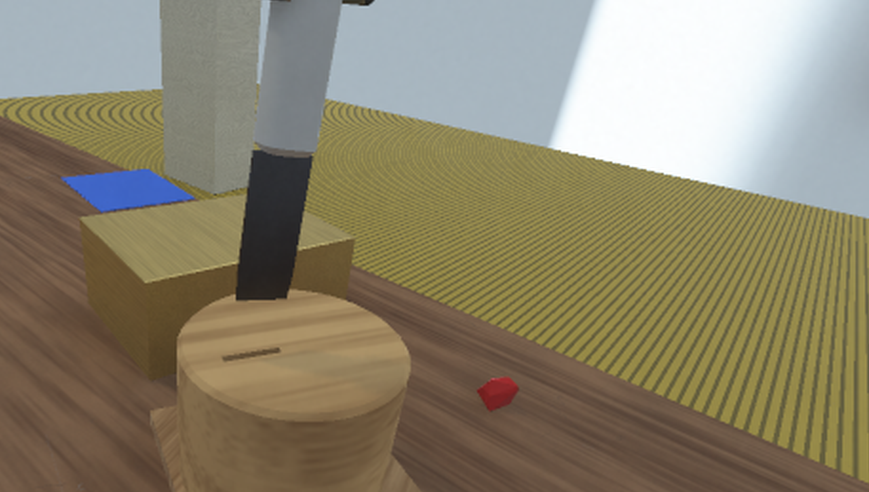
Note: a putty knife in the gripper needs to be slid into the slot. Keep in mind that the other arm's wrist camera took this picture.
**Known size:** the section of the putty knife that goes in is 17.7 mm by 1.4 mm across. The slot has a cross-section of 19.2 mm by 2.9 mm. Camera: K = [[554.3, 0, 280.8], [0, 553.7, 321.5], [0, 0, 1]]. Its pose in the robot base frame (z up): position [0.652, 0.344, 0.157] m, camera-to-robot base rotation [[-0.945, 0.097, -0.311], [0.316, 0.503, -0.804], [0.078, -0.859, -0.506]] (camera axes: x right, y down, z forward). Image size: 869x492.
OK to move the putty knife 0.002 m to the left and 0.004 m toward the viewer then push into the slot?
No. Tilt the putty knife's back end 4.3° to the left and 5.5° toward the viewer, pivoting on its bottom. Then make that move, and slide it straight in.
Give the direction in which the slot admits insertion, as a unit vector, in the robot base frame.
[0.00, 0.00, -1.00]
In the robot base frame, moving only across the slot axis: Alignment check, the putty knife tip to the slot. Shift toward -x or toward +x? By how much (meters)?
+x, 0.003 m
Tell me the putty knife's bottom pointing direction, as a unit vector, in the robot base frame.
[0.10, 0.07, -0.99]
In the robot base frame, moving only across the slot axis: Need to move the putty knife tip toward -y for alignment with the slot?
No
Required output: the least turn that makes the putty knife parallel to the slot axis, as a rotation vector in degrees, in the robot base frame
[-4, 6, 0]
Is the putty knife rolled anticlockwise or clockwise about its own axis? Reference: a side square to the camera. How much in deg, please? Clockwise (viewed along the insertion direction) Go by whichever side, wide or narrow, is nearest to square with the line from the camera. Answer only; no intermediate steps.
Anticlockwise, 25.8°
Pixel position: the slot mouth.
[252, 354]
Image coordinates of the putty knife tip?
[261, 299]
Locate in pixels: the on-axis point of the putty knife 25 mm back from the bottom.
[273, 219]
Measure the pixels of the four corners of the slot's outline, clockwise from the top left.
[221, 356], [278, 347], [282, 352], [223, 361]
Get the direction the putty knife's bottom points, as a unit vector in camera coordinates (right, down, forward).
[-0.15, 0.90, 0.42]
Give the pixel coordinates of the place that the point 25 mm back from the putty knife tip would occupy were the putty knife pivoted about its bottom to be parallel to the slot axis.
[267, 221]
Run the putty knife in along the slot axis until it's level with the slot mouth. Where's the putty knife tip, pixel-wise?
[258, 347]
